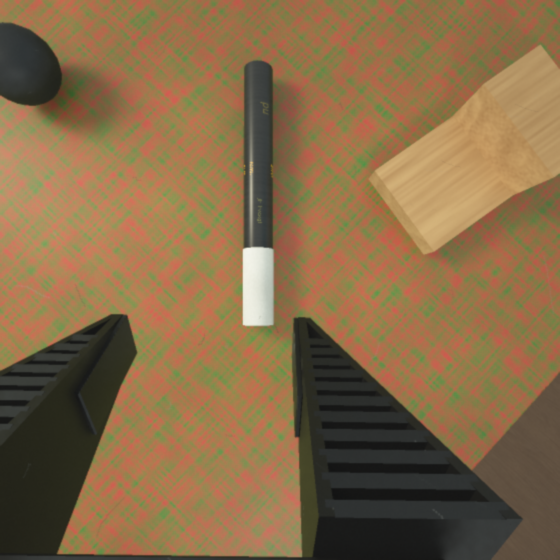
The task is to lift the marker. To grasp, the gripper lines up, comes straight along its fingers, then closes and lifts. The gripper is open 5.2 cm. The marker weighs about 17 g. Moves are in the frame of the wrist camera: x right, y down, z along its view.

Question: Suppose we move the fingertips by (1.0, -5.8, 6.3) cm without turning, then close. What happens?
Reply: It slips out as the fingers close.

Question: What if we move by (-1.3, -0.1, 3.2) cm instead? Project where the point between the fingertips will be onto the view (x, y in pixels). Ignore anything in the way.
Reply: (195, 322)

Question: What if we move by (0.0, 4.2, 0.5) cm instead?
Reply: (215, 457)

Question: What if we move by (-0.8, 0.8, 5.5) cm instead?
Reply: (218, 334)

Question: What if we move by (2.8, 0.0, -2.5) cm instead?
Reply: (302, 350)
